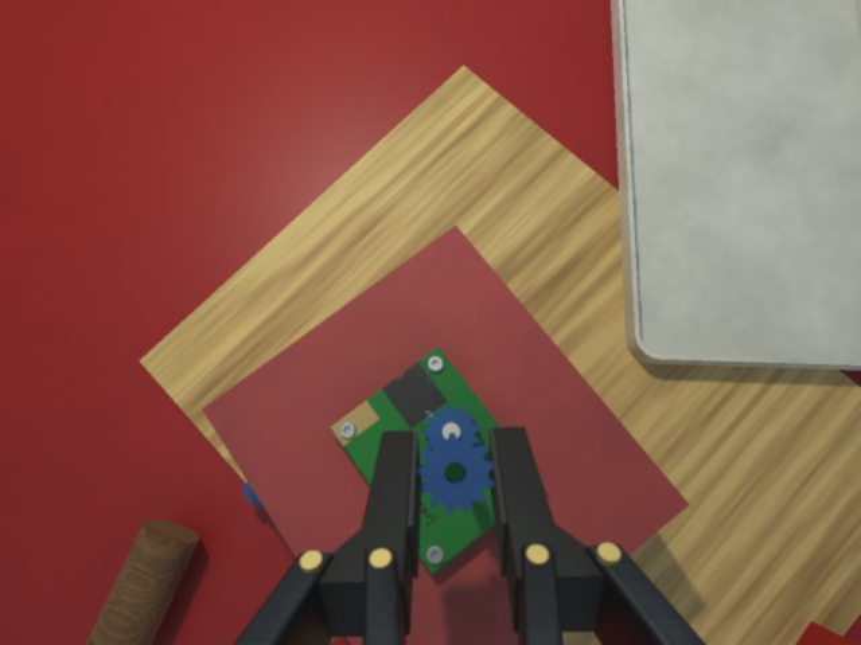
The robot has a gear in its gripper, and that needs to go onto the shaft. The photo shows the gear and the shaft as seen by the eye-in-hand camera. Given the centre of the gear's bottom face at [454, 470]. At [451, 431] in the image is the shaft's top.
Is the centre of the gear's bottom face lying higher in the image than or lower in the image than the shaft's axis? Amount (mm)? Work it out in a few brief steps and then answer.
Leading end at [454, 470], shaft at [451, 431]
Gap along the axis ≈ 2.7 mm
Pushed straight on, it lands at [454, 469]
Its miss has a component of 38.0 px down in the image
Scale that way ≈ 3.34 px/mm
Offset = 38.0 / 3.34 = 11.4 mm
Answer: 11.4 mm lower
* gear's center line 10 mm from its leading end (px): [455, 472]
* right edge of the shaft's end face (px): [460, 431]
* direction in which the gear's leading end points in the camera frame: [0.03, 0.22, 0.97]
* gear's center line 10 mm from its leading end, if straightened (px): [454, 471]
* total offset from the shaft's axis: 11.4 mm
